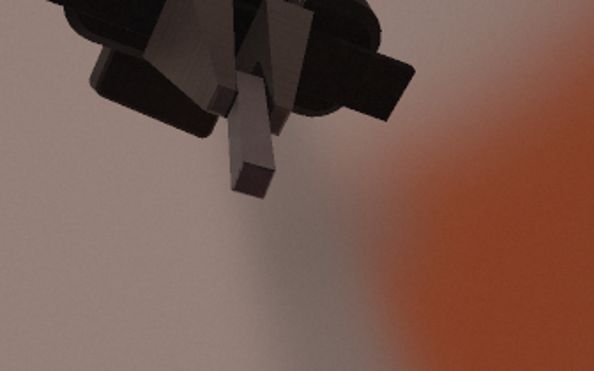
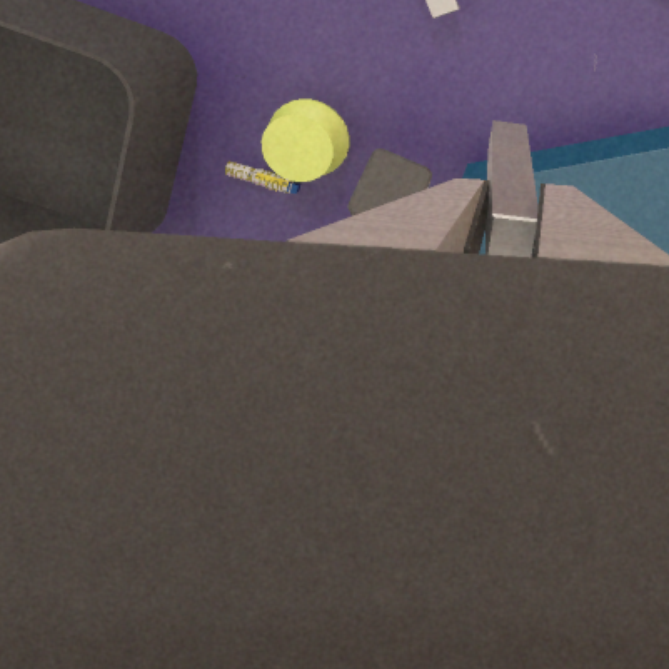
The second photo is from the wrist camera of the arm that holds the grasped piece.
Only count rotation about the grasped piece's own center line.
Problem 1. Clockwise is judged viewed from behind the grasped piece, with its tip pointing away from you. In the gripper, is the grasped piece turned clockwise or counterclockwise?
clockwise
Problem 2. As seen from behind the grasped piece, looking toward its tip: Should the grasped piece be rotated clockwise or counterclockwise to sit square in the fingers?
counterclockwise
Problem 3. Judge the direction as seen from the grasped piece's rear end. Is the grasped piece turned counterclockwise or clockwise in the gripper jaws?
clockwise
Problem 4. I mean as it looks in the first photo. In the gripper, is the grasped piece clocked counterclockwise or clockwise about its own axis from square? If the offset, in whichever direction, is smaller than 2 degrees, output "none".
counterclockwise
